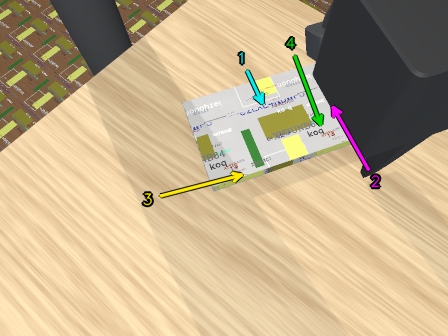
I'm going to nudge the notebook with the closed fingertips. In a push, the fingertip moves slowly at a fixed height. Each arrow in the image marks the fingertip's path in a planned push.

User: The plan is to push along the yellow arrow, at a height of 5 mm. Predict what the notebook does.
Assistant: It slides, and turns counterclockwise by about 10° (seen from above).
